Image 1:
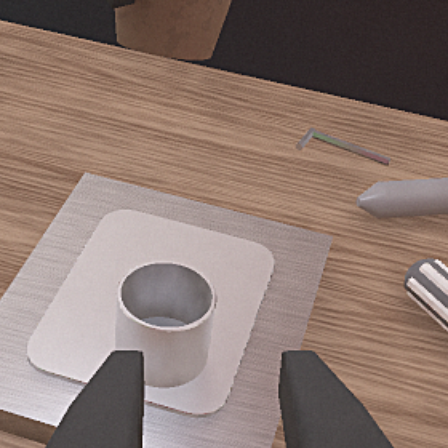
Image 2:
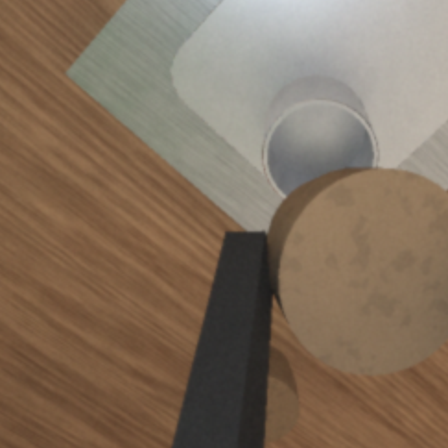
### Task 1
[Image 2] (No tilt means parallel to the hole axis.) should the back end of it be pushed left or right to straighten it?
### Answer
left

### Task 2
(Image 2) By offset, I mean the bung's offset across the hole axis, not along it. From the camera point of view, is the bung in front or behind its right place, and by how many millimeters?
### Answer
In front, 10.5 mm

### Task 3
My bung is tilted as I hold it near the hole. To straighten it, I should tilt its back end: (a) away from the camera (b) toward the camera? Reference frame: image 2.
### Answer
a

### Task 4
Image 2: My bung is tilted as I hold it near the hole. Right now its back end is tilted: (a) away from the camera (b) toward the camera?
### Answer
b
